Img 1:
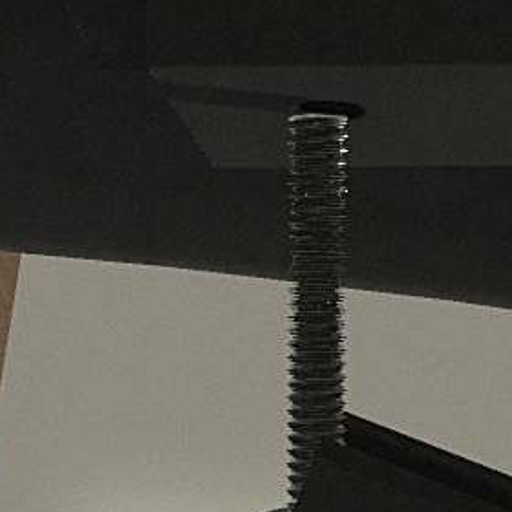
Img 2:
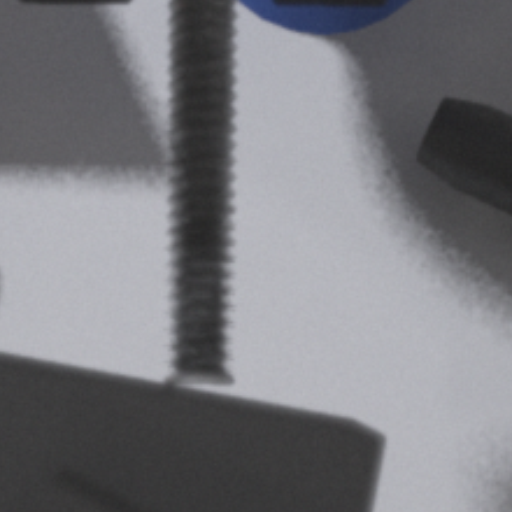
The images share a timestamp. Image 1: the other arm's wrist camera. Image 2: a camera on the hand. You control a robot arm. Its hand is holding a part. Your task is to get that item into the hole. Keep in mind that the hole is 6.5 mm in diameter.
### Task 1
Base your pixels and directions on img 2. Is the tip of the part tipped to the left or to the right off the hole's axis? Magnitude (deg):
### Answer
10 degrees right
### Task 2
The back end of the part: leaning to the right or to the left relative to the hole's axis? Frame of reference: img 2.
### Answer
Left
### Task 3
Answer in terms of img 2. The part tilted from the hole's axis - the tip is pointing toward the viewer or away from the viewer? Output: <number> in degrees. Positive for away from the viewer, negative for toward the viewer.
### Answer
-1
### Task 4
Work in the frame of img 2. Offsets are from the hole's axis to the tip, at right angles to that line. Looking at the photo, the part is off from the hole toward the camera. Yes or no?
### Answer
No
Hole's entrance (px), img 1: (327, 111)
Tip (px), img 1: (317, 114)
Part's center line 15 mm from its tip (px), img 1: (317, 298)
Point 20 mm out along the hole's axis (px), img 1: (327, 353)
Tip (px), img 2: (199, 384)
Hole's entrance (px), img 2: (182, 389)
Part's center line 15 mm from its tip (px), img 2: (201, 163)
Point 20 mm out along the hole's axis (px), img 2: (238, 97)
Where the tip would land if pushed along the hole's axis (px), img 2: (198, 392)
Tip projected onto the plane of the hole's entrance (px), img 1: (317, 108)
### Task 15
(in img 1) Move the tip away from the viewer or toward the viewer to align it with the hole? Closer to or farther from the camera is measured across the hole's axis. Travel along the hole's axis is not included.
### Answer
Away
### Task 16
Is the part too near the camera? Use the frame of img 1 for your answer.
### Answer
Yes
